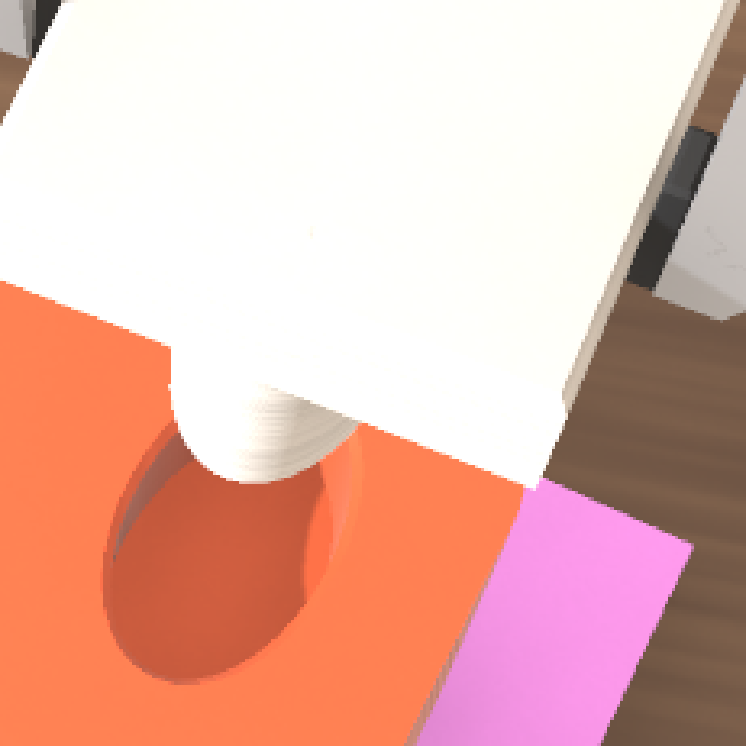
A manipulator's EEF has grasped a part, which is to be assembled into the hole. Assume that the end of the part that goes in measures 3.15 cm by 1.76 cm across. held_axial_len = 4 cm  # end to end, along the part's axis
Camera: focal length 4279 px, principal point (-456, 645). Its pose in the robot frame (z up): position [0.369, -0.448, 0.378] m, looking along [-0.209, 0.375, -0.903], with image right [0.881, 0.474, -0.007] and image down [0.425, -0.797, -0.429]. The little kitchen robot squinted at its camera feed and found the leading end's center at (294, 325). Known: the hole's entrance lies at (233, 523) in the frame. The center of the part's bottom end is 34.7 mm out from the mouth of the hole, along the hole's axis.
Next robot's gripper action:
Roll the part 3° clockwise, as seen from its back end. Then guide it straight in.

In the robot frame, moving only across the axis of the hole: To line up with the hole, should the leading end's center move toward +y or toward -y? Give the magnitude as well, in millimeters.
0 mm

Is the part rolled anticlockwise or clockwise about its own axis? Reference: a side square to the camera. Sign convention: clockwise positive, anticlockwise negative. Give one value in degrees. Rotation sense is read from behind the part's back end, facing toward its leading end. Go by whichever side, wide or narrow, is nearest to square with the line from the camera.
6

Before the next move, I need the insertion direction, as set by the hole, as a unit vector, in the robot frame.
[0.00, 0.00, -1.00]

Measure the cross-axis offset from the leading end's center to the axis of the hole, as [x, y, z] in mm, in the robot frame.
[-0.1, 0.0, 0.0]

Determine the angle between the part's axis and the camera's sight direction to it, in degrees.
31°

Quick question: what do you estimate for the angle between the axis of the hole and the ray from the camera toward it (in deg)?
28°

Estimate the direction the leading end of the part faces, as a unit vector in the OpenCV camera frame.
[0.01, 0.42, 0.91]

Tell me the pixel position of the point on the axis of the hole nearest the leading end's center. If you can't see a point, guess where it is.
(293, 324)

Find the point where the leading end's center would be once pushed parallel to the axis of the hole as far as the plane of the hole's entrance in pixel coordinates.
(234, 523)

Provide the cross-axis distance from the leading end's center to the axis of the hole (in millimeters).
0 mm
